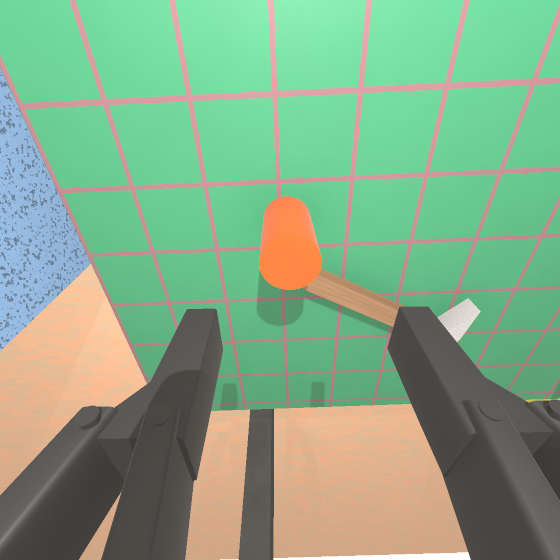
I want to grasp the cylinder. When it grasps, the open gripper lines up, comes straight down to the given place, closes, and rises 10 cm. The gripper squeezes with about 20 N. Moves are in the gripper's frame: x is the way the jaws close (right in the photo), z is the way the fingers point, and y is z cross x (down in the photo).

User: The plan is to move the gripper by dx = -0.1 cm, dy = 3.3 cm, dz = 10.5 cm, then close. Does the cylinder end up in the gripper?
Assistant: Yes

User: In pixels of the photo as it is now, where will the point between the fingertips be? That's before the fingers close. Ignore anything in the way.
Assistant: (290, 261)

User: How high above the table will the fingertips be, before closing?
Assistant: 4.9 cm

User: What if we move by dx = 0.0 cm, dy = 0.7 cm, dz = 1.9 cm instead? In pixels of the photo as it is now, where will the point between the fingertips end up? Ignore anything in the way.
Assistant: (301, 310)

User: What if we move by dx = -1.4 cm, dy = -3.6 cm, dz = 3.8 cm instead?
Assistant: (264, 192)

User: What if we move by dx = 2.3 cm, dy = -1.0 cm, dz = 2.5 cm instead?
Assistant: (359, 266)

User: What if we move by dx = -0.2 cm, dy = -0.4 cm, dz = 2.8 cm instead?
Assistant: (297, 277)
